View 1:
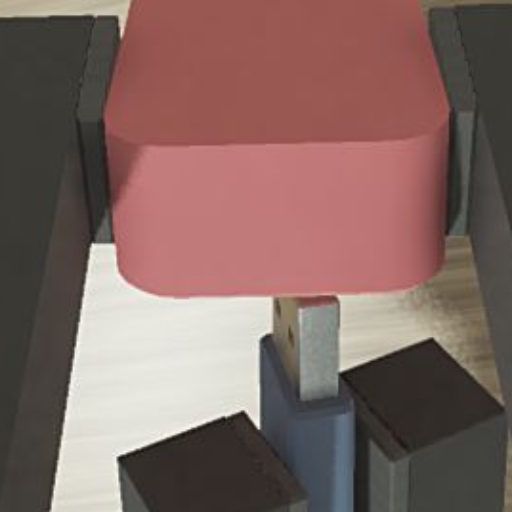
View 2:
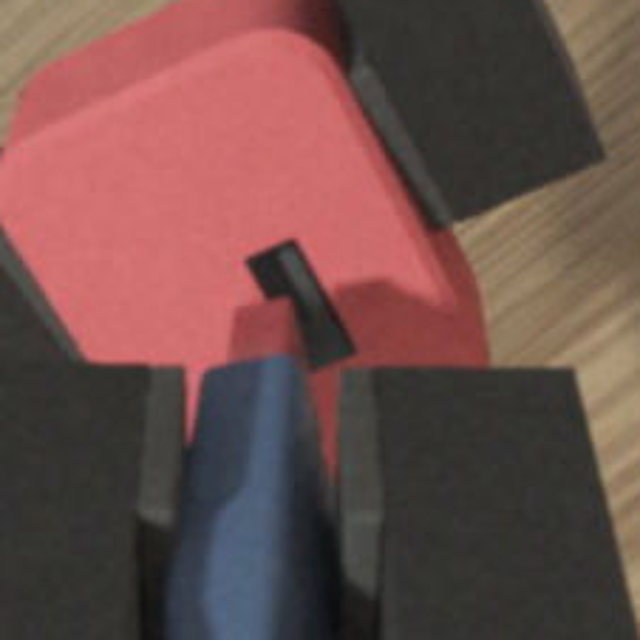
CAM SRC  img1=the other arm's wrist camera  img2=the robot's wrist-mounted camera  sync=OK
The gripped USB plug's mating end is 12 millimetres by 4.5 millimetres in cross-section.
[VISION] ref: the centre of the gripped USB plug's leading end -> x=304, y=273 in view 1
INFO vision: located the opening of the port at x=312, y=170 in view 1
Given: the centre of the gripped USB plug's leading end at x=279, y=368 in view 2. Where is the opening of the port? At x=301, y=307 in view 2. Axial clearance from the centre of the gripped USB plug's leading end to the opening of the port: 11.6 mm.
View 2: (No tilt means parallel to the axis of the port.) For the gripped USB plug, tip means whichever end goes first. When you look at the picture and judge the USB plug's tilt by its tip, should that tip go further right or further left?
The tip should go further left.

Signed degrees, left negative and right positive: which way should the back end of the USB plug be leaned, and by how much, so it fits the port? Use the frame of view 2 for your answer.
+2°

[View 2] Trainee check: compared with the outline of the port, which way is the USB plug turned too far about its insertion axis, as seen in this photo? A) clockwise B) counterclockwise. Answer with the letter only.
A

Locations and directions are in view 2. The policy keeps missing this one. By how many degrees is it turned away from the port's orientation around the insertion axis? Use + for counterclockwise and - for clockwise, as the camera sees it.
-13°

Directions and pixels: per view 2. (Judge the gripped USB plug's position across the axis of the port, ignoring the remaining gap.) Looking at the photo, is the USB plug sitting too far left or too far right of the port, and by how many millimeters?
Too far left, 1.7 mm

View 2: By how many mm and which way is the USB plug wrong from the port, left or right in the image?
1.7 mm left

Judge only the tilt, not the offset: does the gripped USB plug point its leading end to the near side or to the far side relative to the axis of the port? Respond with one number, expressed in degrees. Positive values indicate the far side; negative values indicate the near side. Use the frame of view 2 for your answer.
2

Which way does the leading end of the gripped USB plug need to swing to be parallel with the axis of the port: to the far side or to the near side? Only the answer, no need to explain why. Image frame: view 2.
Near side

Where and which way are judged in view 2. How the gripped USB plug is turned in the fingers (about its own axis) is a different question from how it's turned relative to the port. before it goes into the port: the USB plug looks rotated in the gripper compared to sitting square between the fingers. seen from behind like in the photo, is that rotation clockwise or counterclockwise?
counterclockwise

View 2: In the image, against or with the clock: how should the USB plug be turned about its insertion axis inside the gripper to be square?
with the clock

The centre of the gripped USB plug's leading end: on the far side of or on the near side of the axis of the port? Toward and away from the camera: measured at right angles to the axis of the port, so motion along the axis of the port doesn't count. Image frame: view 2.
Near side

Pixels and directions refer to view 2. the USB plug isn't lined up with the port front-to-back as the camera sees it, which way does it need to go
back, away from the camera

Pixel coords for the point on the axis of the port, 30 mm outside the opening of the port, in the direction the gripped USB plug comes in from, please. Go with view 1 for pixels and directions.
x=315, y=400

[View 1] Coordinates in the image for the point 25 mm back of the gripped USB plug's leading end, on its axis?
x=305, y=463

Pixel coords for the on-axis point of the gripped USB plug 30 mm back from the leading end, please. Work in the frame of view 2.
x=259, y=598

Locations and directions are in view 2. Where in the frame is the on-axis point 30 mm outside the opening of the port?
x=301, y=519

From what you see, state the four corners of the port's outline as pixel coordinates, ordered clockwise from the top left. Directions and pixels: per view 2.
x=241, y=259, x=295, y=235, x=360, y=353, x=308, y=375

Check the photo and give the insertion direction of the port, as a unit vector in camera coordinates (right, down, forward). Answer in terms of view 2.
[0.03, -0.53, 0.85]

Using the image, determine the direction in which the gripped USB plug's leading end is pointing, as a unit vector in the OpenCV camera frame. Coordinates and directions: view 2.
[0.07, -0.50, 0.87]

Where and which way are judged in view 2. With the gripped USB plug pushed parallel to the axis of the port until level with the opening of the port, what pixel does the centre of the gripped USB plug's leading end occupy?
x=281, y=295

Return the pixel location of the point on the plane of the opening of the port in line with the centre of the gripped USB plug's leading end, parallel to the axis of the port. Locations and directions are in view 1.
x=302, y=179
